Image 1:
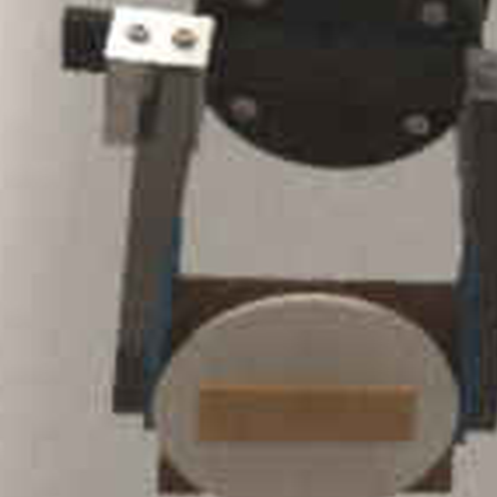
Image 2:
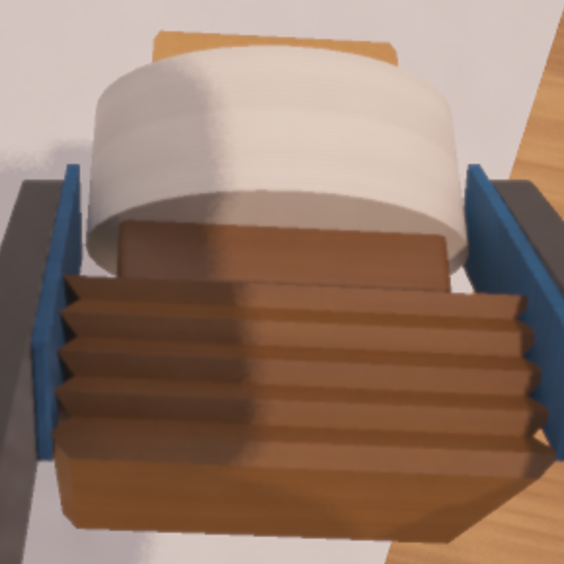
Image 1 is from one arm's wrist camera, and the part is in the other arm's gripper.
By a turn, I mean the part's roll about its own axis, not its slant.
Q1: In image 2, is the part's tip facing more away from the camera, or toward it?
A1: Away

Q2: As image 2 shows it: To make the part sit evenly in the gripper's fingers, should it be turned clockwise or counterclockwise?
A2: Counterclockwise

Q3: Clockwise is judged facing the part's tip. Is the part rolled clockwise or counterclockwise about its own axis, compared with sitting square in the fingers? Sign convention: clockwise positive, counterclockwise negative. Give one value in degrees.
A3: -3

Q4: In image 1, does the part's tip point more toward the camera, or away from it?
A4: Toward

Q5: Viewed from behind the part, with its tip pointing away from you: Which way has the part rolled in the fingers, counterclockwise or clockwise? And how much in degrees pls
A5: Clockwise, 3°
